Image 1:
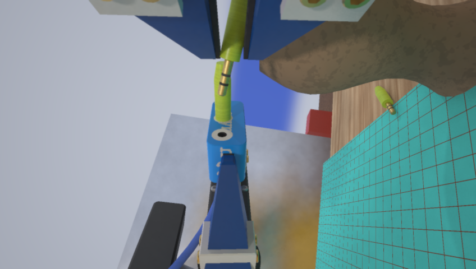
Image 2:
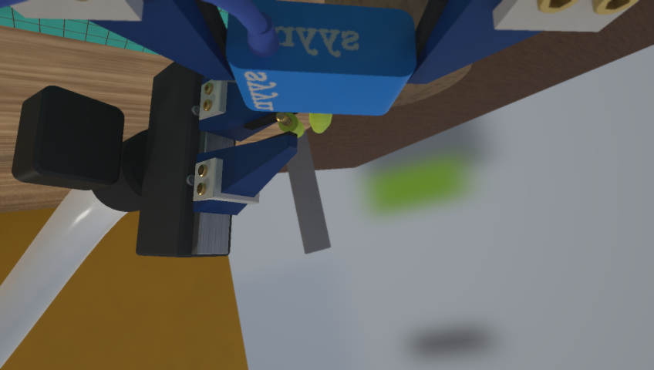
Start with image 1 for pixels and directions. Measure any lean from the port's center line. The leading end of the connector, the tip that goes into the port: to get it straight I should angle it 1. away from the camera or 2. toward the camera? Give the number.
1

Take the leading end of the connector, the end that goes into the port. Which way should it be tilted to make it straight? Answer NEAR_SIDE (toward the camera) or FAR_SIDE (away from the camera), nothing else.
FAR_SIDE

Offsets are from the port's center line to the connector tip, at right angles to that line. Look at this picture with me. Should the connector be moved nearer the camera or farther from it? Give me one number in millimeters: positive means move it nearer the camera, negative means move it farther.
+1.2 mm

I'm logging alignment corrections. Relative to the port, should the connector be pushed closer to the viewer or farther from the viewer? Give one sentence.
It should be pushed closer to the viewer.

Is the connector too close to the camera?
No.

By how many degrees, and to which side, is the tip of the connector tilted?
14° to the left

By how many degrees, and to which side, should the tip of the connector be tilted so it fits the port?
14° to the right

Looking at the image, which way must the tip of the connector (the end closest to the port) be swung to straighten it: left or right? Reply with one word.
right
